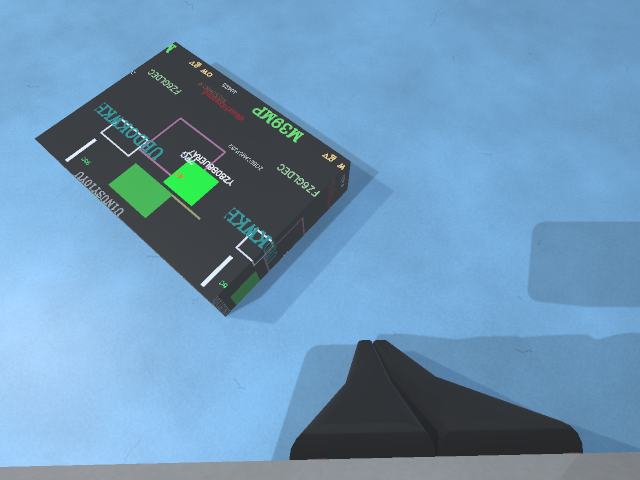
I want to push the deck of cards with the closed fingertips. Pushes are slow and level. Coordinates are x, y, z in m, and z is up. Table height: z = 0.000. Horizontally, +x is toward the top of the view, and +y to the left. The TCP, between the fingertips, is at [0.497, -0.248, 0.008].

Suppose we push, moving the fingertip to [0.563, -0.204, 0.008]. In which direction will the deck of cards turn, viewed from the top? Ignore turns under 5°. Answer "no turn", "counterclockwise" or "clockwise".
counterclockwise

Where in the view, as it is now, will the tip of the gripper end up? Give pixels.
[250, 178]

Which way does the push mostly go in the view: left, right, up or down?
up

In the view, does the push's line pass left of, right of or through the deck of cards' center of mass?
Right of it
